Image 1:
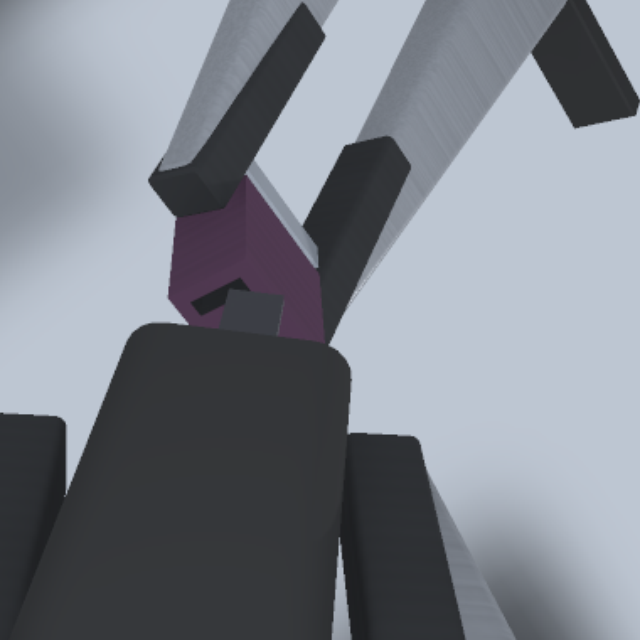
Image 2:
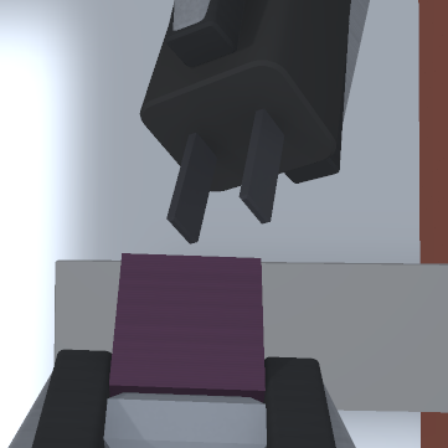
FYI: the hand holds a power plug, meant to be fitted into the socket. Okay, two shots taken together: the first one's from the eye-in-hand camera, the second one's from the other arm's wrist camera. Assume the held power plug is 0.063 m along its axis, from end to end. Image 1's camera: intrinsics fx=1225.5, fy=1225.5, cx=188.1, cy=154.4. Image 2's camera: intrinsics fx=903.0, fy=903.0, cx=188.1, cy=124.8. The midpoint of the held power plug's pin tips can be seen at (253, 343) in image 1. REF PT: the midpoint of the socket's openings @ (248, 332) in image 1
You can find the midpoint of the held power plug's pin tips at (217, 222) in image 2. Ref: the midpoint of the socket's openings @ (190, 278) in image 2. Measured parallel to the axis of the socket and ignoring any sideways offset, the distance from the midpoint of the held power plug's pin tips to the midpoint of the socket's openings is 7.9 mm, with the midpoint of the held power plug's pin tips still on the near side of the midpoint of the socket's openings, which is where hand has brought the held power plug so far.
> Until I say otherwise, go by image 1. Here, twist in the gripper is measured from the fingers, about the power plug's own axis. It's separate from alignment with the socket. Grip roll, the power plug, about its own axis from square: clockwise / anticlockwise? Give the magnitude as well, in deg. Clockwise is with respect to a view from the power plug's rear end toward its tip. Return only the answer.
0°

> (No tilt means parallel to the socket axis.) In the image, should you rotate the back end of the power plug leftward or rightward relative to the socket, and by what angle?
Rightward, 7°

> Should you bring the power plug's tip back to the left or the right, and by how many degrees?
The left, 7°

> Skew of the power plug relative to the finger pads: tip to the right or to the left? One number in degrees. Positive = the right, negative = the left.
+7

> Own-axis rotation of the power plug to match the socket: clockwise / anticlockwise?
anticlockwise

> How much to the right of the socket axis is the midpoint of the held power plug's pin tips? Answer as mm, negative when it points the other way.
+0.6

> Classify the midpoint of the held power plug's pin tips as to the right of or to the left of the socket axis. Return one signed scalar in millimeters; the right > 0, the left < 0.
+0.6

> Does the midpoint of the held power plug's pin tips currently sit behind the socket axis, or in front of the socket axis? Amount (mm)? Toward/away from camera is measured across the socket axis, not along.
4.6 mm in front

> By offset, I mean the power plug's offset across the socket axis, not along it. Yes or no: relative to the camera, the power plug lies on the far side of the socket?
No

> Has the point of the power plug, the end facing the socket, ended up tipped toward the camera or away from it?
Away from it

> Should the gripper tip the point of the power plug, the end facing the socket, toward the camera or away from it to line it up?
Toward the camera
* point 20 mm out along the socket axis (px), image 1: (247, 446)
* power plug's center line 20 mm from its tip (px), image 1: (230, 448)
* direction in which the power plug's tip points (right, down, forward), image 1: [0.16, -0.39, 0.90]
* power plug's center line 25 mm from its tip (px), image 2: (242, 106)
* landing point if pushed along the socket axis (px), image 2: (216, 267)
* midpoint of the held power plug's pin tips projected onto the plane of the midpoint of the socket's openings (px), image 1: (253, 302)
